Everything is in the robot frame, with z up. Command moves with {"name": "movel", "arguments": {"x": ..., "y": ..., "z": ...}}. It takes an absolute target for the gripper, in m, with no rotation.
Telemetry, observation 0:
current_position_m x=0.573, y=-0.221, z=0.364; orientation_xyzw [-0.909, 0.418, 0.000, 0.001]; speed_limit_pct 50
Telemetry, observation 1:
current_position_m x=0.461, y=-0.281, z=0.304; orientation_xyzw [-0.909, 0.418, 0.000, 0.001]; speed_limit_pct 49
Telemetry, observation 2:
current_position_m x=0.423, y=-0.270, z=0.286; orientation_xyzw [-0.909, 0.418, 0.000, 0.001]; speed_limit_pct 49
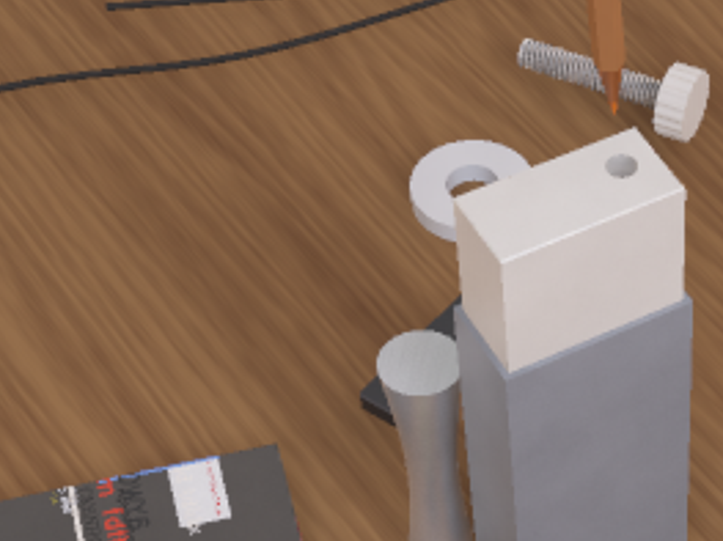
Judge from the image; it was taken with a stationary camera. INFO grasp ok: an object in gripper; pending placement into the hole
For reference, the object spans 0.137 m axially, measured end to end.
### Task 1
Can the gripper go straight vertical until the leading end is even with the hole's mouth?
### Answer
{"name": "movel", "arguments": {"x": 0.423, "y": -0.270, "z": 0.269}}

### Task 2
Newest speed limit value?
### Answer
49%

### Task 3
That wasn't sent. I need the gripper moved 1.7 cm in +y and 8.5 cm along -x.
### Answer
{"name": "movel", "arguments": {"x": 0.338, "y": -0.253, "z": 0.286}}

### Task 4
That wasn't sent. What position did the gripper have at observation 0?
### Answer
x=0.573, y=-0.221, z=0.364

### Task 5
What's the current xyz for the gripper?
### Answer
x=0.423, y=-0.270, z=0.286
